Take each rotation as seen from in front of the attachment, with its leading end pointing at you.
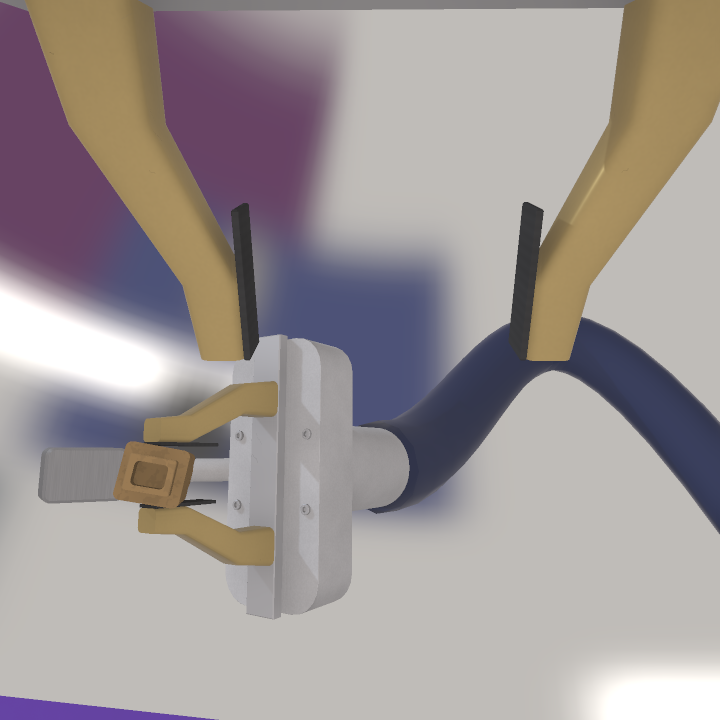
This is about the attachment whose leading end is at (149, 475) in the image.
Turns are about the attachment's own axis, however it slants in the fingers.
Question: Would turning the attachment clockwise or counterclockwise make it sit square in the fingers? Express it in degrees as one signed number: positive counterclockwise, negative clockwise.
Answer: 11
